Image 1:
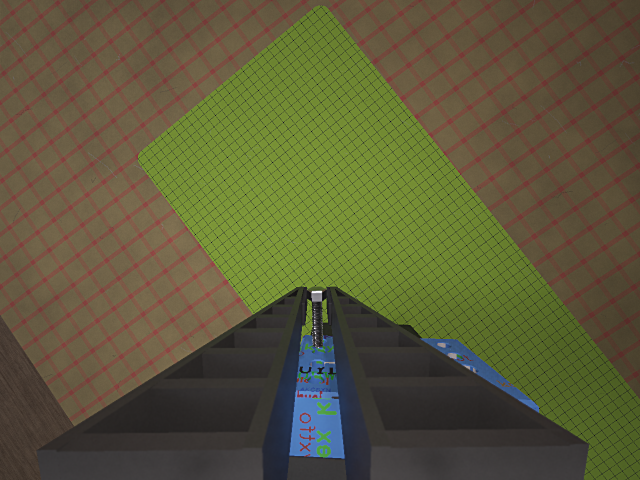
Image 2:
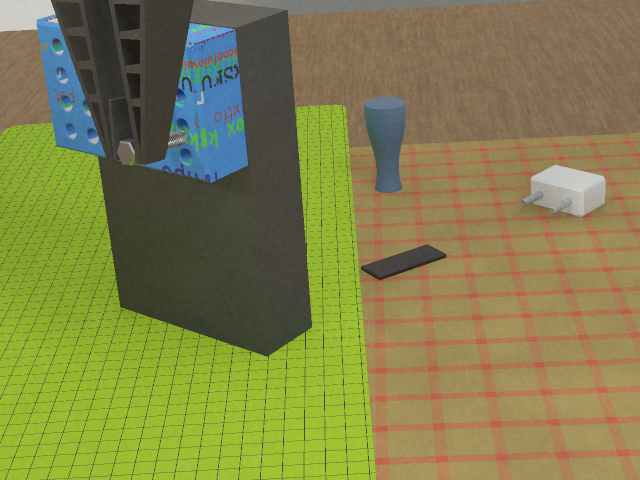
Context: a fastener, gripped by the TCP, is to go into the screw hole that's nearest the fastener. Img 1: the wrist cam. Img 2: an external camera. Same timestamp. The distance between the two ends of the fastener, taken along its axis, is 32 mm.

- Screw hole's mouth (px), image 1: (318, 351)
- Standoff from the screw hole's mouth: 1.7 mm
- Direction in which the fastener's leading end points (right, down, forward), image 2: [0.60, -0.26, 0.76]
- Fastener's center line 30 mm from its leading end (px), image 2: (129, 152)
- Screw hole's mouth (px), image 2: (182, 127)
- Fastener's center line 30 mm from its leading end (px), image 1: (316, 293)
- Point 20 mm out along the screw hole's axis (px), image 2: (147, 142)
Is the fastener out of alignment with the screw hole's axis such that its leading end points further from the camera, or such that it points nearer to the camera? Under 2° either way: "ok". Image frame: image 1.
Further
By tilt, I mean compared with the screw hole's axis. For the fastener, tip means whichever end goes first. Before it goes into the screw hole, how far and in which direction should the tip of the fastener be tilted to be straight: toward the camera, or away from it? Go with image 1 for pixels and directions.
6° toward the camera
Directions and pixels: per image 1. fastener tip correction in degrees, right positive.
-2
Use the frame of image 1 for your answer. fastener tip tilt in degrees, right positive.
2
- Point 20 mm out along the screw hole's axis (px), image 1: (319, 314)
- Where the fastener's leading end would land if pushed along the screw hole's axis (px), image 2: (184, 135)
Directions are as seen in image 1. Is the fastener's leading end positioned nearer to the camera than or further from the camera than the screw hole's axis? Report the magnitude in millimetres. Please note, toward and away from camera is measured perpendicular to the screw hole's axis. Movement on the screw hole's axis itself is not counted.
Further, 3.6 mm
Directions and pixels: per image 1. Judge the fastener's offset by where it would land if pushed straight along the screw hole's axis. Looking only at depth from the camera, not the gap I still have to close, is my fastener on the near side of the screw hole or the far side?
It's on the far side.
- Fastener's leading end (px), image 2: (181, 137)
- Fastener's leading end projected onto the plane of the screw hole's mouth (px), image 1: (317, 348)
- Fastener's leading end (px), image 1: (317, 345)
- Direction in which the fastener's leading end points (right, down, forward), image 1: [0.02, 0.99, 0.11]
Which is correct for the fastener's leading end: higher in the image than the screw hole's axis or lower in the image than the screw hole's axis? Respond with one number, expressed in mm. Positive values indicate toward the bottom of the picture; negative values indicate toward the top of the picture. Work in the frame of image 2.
3.5
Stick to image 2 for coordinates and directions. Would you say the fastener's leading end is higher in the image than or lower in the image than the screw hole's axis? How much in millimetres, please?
Lower, 3.5 mm
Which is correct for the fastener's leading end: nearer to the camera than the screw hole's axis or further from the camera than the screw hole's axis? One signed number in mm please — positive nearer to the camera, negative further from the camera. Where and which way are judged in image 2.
-0.8
